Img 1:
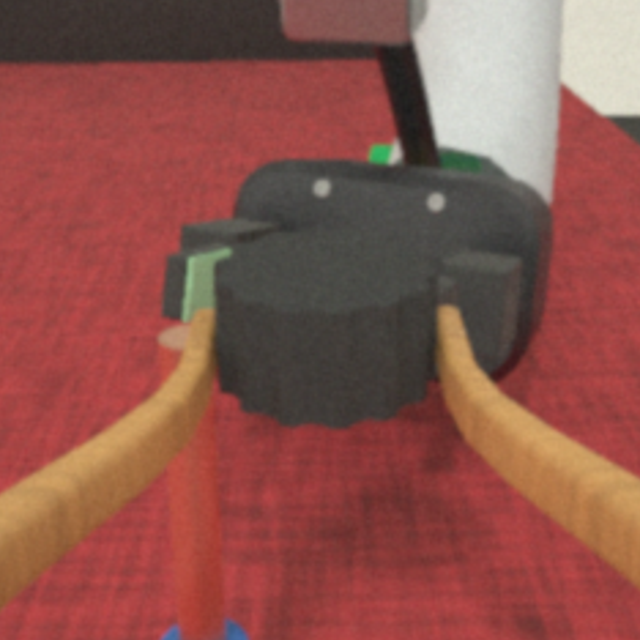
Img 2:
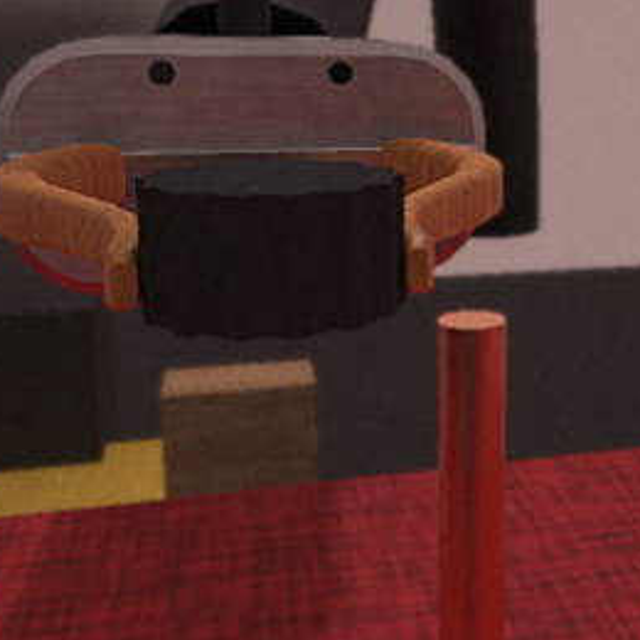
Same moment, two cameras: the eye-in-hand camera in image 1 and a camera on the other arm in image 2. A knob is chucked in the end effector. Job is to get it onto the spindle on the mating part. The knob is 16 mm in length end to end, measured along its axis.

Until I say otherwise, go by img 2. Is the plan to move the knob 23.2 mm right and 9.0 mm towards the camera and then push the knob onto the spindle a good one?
Yes. It's already straight, so go ahead.

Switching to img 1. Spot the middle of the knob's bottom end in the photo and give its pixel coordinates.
(326, 370)

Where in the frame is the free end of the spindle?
(184, 336)

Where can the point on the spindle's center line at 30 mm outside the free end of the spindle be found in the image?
(173, 151)

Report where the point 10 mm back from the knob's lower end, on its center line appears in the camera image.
(325, 307)

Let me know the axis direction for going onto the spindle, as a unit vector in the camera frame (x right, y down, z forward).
[0.01, 0.95, 0.30]

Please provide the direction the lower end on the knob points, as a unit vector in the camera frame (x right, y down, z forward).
[0.01, 0.96, 0.30]

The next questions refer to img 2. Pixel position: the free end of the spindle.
(471, 319)

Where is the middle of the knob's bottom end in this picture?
(277, 305)

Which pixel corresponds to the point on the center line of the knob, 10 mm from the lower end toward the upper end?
(274, 226)

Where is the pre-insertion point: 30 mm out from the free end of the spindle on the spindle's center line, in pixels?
(471, 68)

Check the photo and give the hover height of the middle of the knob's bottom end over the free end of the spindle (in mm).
0.2

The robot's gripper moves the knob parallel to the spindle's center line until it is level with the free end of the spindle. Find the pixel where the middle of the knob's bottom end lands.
(277, 307)

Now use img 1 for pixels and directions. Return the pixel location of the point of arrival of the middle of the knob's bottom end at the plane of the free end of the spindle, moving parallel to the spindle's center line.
(326, 371)

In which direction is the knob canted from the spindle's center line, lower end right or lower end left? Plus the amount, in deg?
0 deg

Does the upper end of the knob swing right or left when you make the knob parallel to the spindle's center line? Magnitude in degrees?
0 deg
